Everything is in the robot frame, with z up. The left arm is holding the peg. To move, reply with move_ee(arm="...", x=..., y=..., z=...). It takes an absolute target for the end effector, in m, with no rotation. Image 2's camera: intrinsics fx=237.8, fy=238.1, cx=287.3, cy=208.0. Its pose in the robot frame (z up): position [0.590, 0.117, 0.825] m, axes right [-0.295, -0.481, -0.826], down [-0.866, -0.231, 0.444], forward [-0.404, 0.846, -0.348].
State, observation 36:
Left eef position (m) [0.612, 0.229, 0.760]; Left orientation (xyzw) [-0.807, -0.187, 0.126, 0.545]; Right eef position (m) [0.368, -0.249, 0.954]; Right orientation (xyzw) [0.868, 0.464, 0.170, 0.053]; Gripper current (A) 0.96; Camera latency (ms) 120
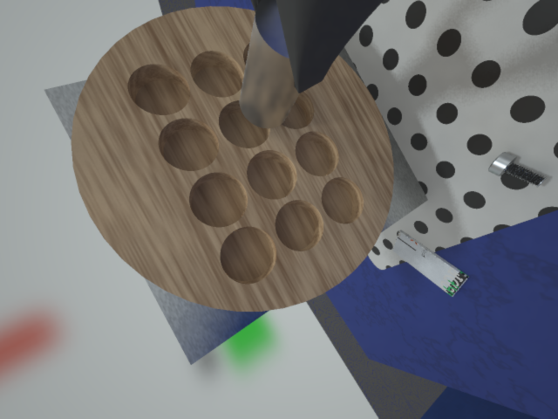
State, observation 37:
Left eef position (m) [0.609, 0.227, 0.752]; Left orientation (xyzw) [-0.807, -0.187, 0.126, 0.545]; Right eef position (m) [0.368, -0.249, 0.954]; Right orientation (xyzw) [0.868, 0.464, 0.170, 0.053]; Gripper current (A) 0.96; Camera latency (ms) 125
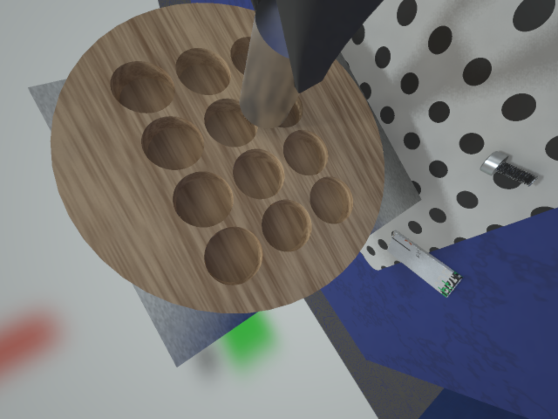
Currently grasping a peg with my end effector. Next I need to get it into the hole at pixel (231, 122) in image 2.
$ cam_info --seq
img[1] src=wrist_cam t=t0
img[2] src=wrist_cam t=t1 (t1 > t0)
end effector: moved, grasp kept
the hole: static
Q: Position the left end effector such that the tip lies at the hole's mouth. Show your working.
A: Now at [0.609, 0.227, 0.752]
Move by [-0.003, 0.003, 0.023]
x: 0.609 - 0.003 = 0.606
y: 0.227 + 0.003 = 0.230
z: 0.752 + 0.023 = 0.775
Answer: move_ee(arm="left", x=0.606, y=0.230, z=0.775)

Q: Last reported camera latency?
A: 125 ms

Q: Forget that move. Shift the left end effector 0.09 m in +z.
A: move_ee(arm="left", x=0.609, y=0.227, z=0.842)
